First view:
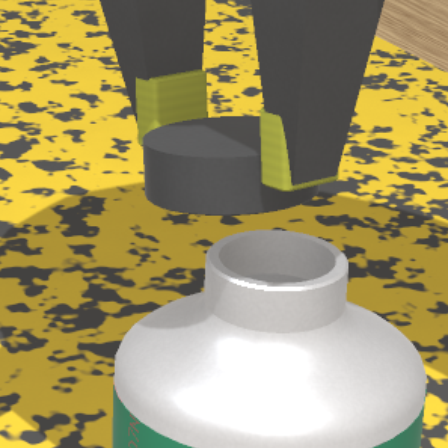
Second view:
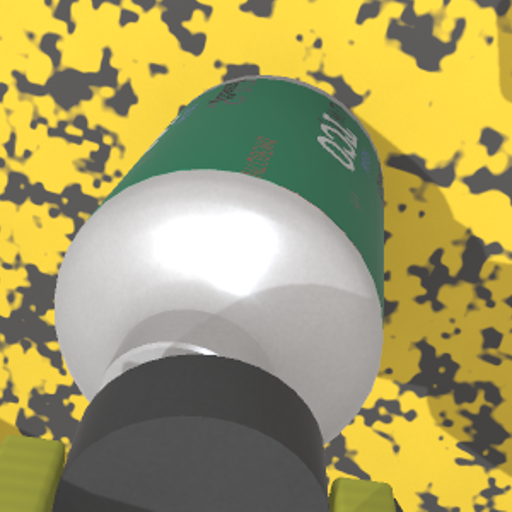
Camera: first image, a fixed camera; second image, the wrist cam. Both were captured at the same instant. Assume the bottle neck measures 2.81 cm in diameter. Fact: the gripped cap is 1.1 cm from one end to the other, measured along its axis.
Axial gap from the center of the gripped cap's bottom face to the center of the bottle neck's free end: 13.5 mm
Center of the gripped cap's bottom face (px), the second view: (200, 456)
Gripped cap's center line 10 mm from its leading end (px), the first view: (230, 141)
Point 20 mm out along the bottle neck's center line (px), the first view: (283, 162)
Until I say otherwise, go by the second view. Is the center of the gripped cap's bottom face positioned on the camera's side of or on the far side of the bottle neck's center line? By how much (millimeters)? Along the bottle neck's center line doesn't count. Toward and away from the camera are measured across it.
8.3 mm to the camera's side
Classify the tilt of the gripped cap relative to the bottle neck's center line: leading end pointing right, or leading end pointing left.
Left
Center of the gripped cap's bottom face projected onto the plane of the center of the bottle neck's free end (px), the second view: (221, 390)
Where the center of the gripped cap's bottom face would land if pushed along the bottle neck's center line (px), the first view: (229, 255)
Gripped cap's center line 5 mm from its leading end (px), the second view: (196, 486)
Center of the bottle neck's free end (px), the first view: (277, 257)
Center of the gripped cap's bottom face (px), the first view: (232, 191)
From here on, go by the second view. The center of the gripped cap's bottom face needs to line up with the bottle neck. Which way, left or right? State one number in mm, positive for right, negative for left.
-4.5
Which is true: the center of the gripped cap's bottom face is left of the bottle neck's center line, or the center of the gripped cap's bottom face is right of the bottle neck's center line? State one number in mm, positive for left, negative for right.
-4.5
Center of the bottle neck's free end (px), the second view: (179, 421)
